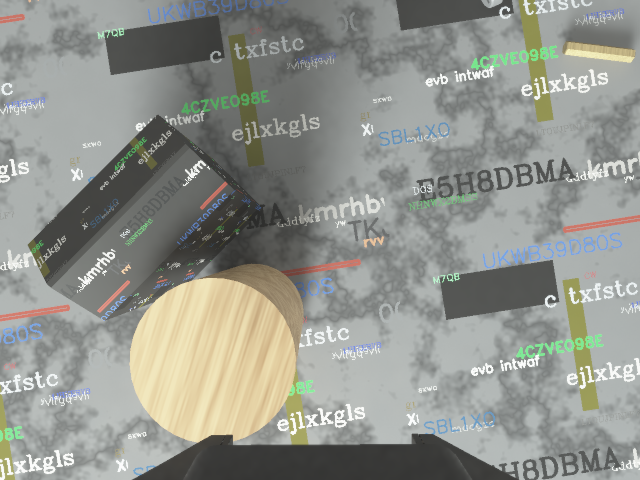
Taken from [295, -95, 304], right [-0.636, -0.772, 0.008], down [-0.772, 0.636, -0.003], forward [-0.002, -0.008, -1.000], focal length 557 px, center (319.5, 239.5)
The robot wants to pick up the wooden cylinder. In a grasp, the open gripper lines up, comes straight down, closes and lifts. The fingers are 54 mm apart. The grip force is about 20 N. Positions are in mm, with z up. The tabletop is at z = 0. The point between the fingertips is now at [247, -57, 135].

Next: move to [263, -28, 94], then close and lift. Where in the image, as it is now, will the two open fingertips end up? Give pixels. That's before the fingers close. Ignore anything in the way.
[163, 420] and [306, 420]

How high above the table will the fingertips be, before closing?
94 mm

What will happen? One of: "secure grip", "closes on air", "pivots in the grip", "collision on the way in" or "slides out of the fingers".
slides out of the fingers
